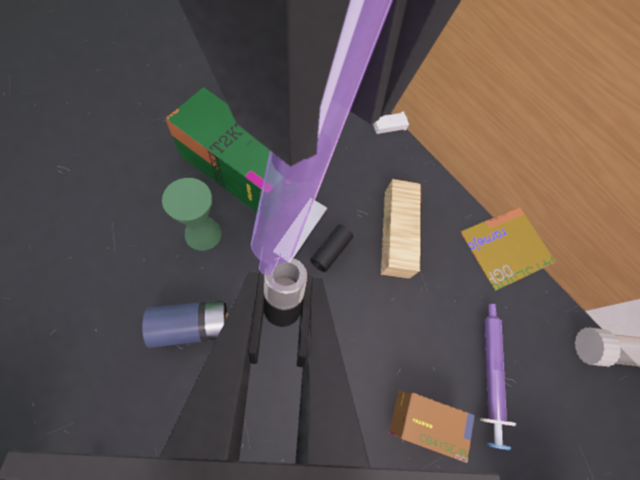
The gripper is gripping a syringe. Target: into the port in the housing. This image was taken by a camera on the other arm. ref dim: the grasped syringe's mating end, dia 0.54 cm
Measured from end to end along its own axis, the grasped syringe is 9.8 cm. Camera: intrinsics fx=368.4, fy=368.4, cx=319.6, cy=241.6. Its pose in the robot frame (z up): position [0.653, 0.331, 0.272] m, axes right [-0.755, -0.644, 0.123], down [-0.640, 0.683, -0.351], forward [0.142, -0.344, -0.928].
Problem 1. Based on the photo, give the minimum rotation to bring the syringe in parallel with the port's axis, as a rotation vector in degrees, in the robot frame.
[-3, 7, 2]
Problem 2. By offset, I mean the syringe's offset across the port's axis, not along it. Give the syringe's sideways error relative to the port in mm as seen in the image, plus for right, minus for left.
-5.8 mm
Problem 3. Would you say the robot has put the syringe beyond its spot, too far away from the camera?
Yes
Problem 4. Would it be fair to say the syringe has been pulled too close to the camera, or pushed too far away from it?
pushed
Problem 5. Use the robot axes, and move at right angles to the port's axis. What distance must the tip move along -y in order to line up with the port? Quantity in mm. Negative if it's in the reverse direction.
3.2
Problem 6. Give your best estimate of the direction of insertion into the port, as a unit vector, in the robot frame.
[-0.18, 0.22, -0.96]
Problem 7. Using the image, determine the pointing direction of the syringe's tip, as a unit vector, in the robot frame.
[-0.05, 0.28, -0.96]
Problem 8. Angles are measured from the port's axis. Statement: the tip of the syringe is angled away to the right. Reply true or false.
false
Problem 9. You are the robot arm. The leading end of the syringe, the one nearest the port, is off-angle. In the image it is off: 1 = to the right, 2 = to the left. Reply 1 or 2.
2
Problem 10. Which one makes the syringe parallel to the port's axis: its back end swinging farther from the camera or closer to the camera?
Farther
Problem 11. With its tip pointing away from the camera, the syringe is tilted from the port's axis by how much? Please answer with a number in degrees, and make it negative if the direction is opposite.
2
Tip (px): (266, 268)
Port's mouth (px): (285, 273)
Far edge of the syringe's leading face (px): (267, 262)
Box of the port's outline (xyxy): [271, 262, 299, 285]
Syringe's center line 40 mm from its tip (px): (295, 171)
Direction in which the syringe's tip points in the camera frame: [-0.26, 0.55, 0.79]
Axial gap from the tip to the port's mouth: 1.4 mm
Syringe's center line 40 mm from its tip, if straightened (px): (268, 162)
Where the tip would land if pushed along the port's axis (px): (266, 271)
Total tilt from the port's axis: 8 degrees
